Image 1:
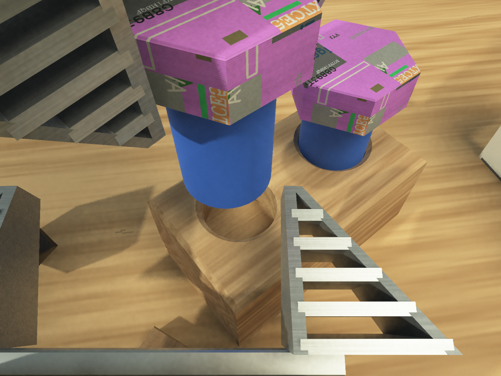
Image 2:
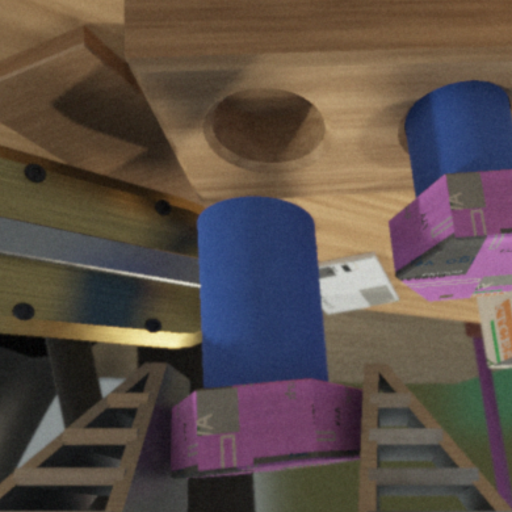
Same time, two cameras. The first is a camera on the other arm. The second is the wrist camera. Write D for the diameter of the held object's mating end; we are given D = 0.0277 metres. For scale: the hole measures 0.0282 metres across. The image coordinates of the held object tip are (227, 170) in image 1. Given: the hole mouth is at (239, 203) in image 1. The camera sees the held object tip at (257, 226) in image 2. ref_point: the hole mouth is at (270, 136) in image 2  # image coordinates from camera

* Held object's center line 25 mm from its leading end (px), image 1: (222, 113)
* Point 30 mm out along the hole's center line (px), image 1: (236, 149)
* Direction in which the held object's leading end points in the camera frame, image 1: [0.00, 0.57, 0.82]
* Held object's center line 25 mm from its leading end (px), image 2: (264, 324)
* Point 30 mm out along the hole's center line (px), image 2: (279, 244)
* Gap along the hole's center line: 24 mm
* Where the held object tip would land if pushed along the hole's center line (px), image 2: (251, 139)
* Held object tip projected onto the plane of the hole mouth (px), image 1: (230, 212)
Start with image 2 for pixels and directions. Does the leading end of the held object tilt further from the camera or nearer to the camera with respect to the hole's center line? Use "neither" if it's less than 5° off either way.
neither
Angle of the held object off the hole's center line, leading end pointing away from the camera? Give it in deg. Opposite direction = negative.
-1
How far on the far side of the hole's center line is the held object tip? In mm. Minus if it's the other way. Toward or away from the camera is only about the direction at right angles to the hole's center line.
2
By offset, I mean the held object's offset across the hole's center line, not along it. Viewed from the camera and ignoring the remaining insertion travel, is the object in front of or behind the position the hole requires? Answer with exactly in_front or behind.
behind
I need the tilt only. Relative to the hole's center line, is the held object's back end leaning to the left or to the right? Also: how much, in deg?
0°
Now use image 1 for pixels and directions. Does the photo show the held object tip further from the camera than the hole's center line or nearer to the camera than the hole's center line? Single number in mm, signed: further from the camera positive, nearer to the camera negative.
-4
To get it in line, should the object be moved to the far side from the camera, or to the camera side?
To the far side from the camera, 4 mm.
